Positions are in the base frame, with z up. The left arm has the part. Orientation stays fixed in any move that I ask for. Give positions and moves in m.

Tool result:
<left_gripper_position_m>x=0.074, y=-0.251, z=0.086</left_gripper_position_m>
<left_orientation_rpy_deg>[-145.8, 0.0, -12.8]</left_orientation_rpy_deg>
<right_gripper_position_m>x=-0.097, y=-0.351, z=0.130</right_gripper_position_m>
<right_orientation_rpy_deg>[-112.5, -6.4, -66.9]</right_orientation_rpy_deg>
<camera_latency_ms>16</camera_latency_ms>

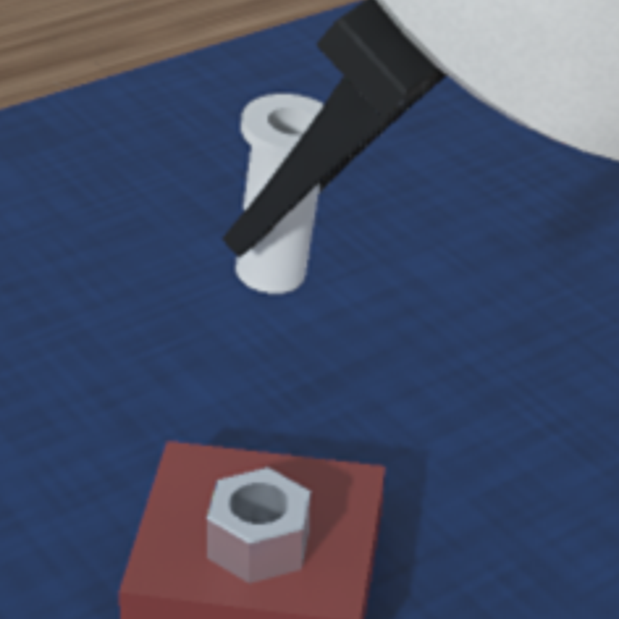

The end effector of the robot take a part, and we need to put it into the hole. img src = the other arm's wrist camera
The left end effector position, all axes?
x=0.074, y=-0.251, z=0.086

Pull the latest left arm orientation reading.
[-145.8, 0.0, -12.8]
